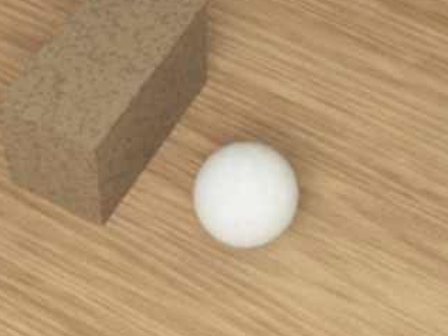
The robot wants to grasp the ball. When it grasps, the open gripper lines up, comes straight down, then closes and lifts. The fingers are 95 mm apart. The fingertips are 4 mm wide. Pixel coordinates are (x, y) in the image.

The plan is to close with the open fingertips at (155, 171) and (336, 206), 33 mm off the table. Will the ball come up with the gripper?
Yes.
